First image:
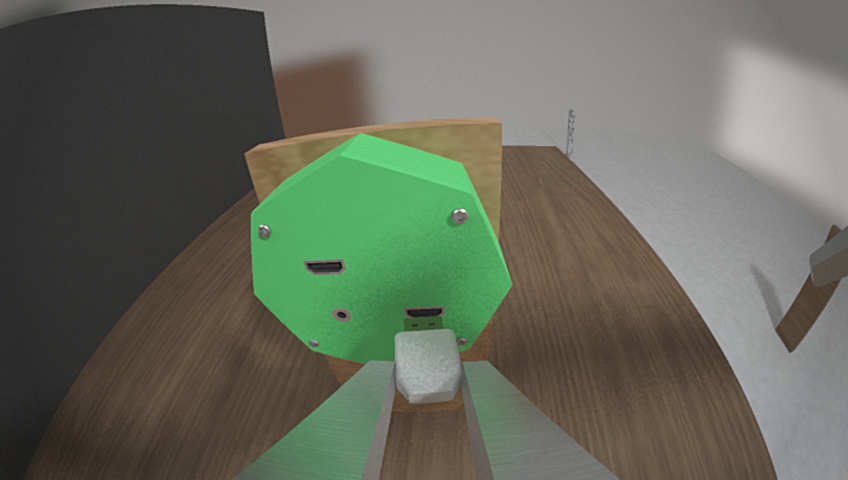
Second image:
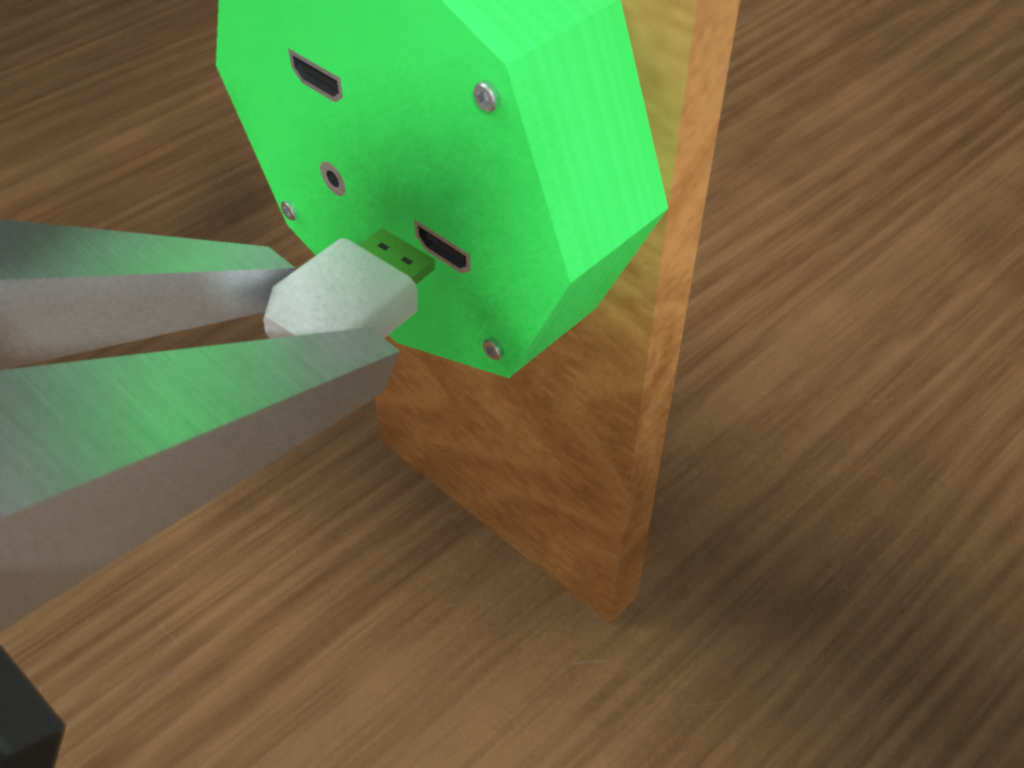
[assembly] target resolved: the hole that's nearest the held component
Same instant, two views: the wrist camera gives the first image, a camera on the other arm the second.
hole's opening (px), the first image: (424, 313)
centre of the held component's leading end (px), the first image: (422, 320)
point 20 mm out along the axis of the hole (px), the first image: (423, 352)
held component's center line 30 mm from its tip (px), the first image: (430, 388)
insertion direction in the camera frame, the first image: [0.02, -0.54, 0.84]
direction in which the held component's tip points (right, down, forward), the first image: [-0.09, -0.50, 0.86]
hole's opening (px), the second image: (442, 249)
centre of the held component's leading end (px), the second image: (409, 251)
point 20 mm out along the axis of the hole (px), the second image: (371, 297)
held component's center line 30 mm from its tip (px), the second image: (303, 332)
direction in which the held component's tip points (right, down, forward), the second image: [0.60, -0.58, 0.56]
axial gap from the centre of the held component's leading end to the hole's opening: 8.9 mm
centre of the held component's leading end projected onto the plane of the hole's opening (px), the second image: (440, 230)
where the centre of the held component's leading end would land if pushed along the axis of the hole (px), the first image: (422, 304)

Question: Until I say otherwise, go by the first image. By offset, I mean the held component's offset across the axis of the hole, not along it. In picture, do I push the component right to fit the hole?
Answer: Yes

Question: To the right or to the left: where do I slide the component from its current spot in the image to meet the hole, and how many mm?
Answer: To the right, 0.7 mm

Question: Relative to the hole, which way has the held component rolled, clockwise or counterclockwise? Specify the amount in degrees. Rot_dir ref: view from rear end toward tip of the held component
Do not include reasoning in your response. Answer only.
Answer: clockwise, 4 degrees

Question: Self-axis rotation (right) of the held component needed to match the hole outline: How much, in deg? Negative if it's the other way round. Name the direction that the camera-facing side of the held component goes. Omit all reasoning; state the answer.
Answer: -4

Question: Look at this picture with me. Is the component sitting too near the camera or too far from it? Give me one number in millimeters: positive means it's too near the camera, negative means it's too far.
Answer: +5.0 mm

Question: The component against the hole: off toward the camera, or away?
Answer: toward the camera

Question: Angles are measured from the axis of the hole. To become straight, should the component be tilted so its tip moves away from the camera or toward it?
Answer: It should be tilted so its tip moves toward the camera.
